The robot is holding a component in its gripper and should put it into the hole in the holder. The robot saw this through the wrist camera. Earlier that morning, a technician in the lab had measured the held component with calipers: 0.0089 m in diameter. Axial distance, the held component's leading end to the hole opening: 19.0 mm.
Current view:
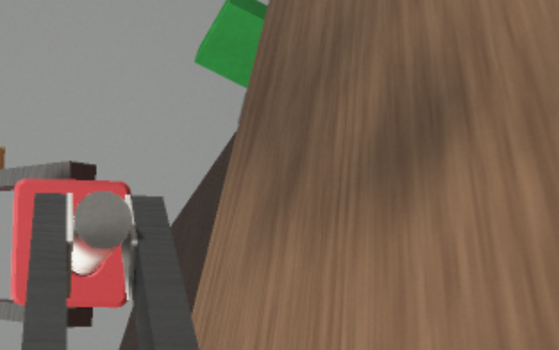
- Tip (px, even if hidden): [84, 256]
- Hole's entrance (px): [83, 255]
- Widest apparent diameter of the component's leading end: 33 px
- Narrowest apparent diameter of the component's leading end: 33 px
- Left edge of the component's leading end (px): [67, 256]
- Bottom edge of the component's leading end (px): [84, 272]
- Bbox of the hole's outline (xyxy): [63, 235, 103, 275]
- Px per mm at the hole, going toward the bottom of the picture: 3.8
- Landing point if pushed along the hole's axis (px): [83, 256]
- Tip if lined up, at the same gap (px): [84, 254]
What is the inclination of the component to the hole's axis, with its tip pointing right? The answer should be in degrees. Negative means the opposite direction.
-2.0
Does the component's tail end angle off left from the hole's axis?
No
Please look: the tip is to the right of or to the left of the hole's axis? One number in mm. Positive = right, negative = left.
0
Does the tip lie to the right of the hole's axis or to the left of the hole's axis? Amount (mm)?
0 mm
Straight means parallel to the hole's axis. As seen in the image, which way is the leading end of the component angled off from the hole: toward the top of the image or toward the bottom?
bottom
